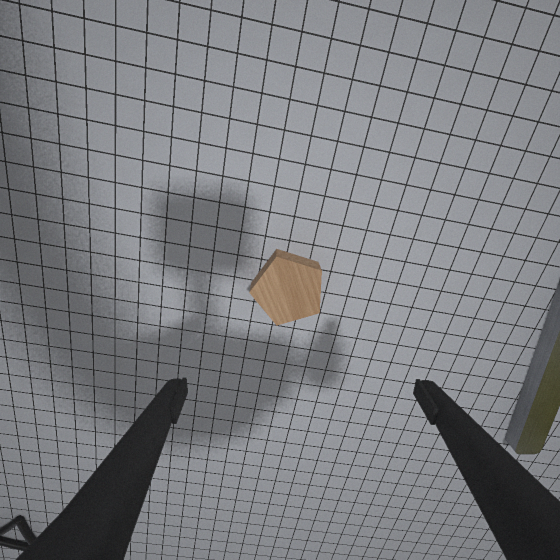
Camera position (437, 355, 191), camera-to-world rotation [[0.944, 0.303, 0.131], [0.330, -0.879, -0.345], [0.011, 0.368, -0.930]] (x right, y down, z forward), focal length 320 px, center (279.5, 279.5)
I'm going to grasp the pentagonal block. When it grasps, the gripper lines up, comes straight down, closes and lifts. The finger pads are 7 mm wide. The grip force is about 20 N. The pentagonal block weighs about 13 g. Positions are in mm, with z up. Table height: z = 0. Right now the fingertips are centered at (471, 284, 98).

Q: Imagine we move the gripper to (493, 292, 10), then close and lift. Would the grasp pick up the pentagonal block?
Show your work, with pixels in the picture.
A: Open fingertips: (261, 288) and (394, 289)
Their height above the table: 10 mm
Way in: a finger hits the pentagonal block at (261, 296).
Answer: No
